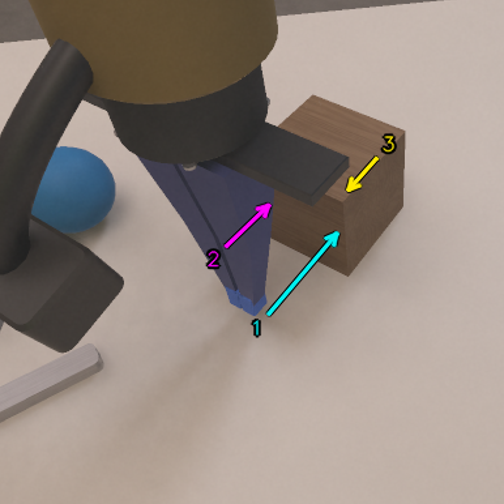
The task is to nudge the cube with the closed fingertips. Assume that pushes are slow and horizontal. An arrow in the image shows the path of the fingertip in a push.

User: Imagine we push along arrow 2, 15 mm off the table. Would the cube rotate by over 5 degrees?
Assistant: Yes.
